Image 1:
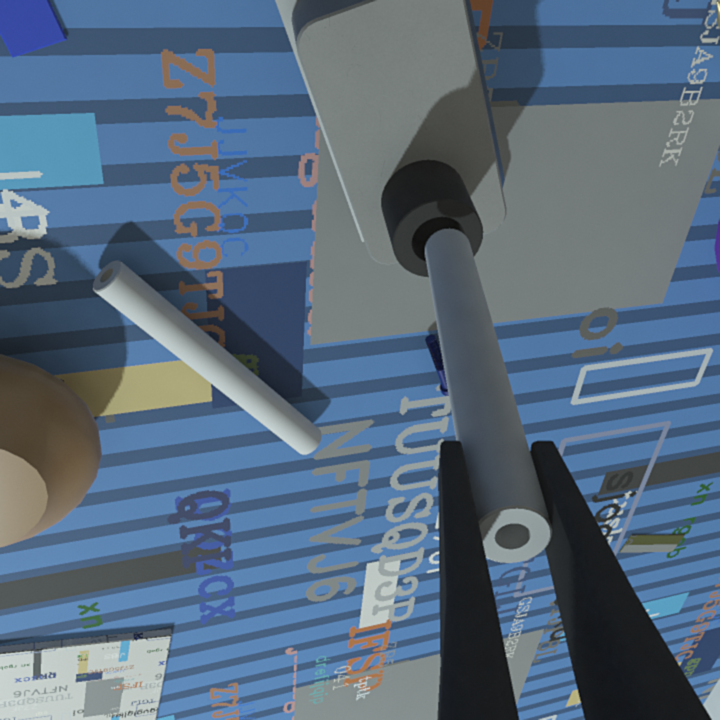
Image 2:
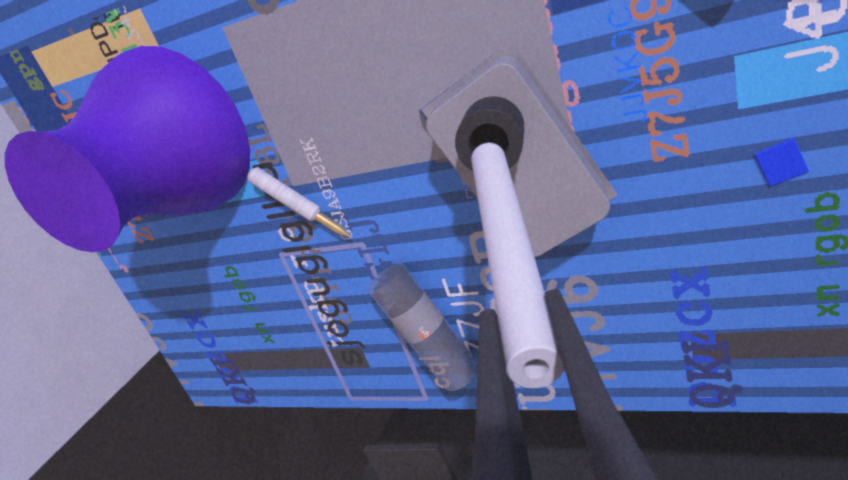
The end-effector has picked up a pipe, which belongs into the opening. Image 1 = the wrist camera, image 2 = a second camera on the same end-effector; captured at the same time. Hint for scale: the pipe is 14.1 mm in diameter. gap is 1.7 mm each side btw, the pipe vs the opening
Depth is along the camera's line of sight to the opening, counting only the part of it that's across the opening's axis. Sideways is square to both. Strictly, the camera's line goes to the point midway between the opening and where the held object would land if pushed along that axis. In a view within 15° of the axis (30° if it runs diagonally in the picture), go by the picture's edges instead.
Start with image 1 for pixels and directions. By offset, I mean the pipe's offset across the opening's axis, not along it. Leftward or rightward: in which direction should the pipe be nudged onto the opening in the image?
Leftward
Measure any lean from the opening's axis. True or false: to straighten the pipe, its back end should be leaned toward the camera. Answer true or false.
false
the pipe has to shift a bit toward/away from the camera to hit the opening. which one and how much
away, 3.1 mm
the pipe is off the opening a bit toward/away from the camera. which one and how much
toward, 3.1 mm
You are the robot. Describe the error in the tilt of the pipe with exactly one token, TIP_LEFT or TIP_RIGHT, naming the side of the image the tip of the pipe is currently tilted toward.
TIP_RIGHT
